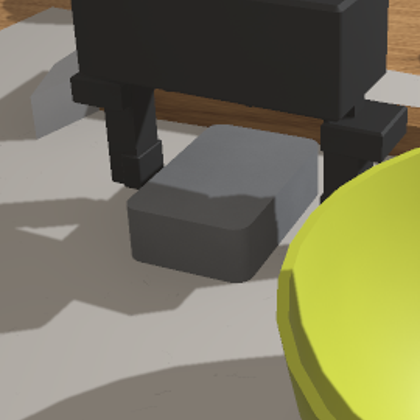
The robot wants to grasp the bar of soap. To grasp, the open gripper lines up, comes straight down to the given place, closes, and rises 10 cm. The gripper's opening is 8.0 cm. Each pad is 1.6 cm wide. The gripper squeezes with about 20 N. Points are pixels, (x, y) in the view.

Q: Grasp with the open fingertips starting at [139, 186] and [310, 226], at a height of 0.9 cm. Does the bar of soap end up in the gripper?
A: Yes.
